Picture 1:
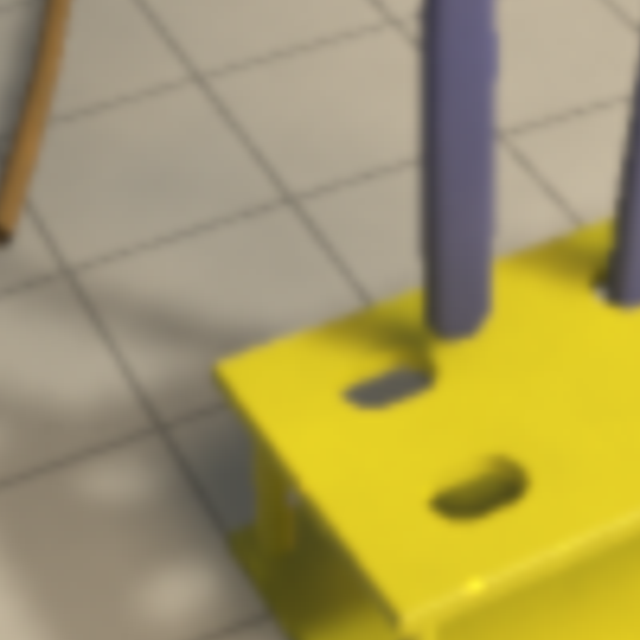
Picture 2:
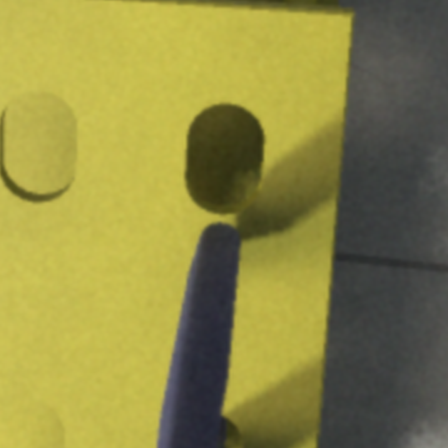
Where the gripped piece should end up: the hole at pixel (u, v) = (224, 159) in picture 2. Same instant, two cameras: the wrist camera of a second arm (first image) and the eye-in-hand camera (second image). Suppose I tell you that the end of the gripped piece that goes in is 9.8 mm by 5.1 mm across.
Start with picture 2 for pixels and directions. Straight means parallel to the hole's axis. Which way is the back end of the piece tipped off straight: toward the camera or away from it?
The back end is tipped toward the camera.

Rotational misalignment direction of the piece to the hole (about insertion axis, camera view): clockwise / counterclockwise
clockwise

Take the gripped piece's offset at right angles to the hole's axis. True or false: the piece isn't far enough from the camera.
False

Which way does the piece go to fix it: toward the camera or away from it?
Toward the camera, 10.7 mm.

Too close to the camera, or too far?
Too far.
